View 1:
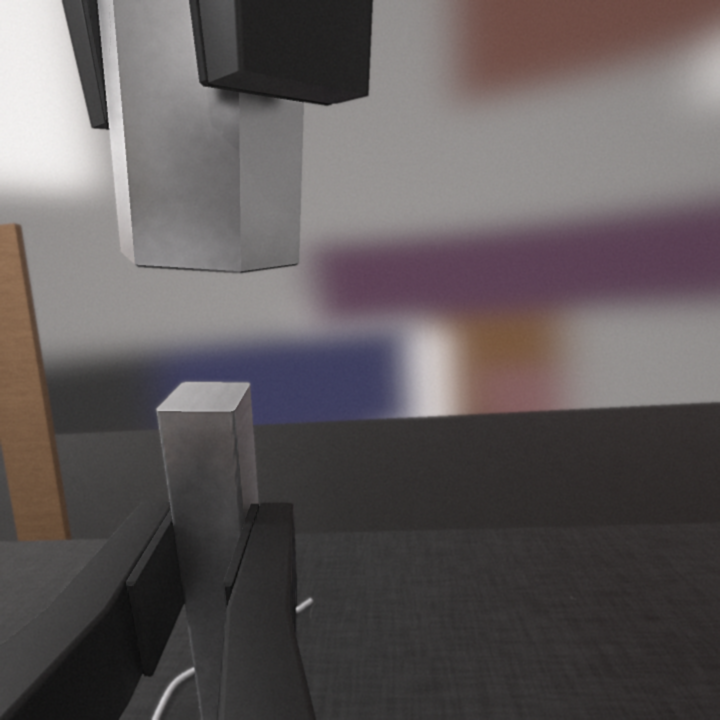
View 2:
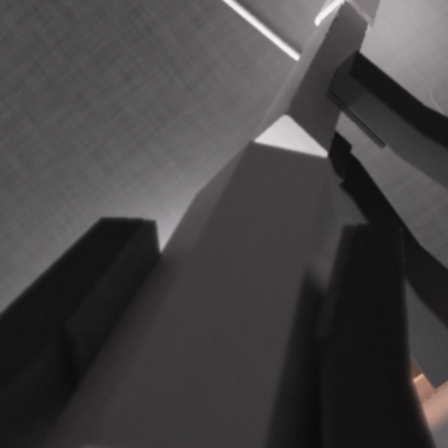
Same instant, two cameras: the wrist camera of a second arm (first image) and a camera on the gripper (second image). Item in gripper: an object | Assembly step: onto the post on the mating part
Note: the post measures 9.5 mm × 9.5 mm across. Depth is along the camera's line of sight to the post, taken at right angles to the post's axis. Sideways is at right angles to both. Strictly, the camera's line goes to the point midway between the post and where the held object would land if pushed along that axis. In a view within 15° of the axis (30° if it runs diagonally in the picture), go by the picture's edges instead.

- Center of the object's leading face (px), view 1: [211, 260]
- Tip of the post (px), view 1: [206, 395]
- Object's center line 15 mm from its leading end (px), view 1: [206, 114]
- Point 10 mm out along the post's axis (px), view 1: [198, 319]
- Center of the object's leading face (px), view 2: [276, 208]
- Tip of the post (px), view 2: [286, 152]
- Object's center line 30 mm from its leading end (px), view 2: [210, 396]
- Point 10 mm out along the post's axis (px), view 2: [271, 186]
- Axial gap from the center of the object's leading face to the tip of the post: 17.3 mm
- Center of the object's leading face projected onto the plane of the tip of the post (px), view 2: [301, 146]
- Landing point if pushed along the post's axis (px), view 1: [223, 398]

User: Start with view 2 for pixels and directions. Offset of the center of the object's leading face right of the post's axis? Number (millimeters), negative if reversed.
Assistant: +1.8

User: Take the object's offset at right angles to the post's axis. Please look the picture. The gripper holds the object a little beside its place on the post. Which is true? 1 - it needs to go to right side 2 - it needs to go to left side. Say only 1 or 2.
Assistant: 2

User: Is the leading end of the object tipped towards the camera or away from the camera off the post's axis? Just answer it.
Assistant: Away

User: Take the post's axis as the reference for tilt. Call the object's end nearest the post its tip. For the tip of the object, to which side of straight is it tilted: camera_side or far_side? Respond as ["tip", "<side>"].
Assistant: ["tip", "far_side"]

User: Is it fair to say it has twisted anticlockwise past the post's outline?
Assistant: No

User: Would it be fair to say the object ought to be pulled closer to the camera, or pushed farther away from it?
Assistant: pushed

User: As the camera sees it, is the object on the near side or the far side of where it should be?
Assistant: the near side

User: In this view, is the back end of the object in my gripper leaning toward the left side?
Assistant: No

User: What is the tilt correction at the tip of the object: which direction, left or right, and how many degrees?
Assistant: Right, 1.5°

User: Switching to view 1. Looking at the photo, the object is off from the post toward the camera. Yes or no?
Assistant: Yes

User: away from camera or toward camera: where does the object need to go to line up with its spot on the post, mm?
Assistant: away from camera, 1.6 mm
